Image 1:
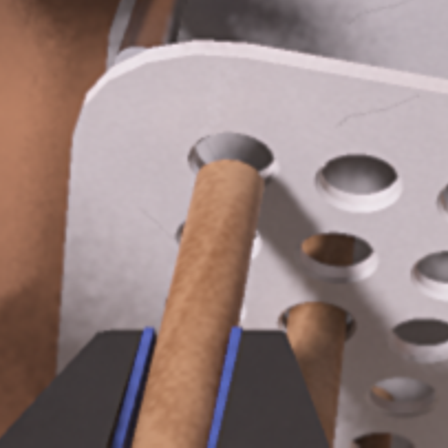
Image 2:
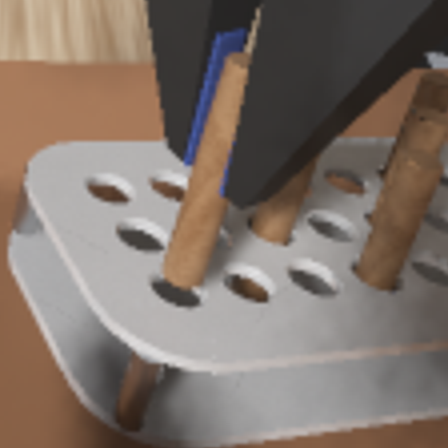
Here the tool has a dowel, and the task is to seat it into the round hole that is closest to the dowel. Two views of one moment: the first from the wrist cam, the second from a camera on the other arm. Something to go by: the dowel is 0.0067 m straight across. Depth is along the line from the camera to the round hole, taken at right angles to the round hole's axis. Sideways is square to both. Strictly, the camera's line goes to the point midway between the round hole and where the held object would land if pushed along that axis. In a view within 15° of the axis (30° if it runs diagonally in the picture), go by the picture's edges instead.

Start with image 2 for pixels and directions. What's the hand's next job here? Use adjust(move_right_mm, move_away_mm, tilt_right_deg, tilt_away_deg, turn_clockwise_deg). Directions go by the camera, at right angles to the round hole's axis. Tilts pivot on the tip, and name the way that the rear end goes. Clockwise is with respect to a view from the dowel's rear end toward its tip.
adjust(0.0, 0.0, 0, 0, 0)
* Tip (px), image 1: (230, 179)
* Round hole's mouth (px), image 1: (233, 163)
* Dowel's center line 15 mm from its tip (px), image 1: (203, 311)
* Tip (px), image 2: (181, 276)
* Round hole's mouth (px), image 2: (178, 287)
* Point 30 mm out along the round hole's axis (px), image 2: (233, 120)
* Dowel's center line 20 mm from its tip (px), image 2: (217, 166)
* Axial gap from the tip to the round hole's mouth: 2.1 mm
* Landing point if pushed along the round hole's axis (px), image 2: (178, 287)
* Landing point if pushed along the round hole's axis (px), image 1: (234, 163)
